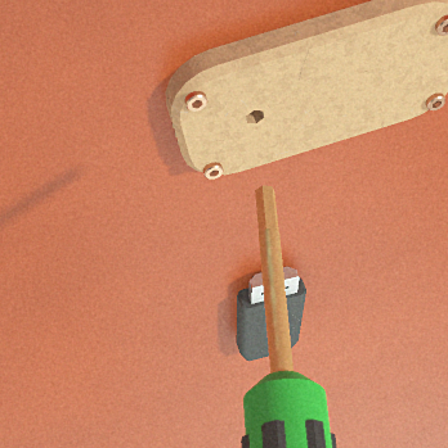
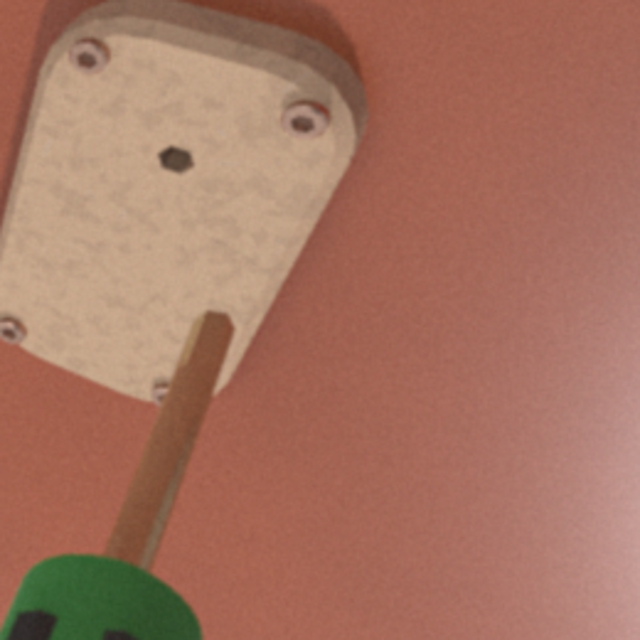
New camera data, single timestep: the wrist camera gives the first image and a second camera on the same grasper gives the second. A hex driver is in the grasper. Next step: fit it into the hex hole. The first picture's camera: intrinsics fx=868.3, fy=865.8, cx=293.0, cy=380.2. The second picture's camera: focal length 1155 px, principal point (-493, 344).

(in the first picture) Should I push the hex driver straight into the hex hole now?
Not yet. Tilt the hex driver's rear end 11.9° right and 7.0° away from the camera, pivoting on its tip. Twist it 9.3° clockwise, as seen from its rear end. Move the hex driver 0.0034 m right and 0.0127 m away from the camera. Then guide it straight in.
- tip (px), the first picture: (264, 190)
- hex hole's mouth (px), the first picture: (255, 116)
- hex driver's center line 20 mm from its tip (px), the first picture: (273, 282)
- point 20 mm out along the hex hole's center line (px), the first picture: (285, 194)
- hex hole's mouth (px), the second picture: (175, 160)
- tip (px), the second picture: (215, 323)
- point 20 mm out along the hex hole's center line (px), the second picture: (105, 270)
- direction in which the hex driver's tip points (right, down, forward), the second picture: [0.57, -0.56, 0.60]
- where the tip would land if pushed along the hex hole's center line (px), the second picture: (304, 164)
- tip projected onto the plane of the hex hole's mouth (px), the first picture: (224, 83)
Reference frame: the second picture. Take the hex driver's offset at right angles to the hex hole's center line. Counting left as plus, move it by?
11.7 mm
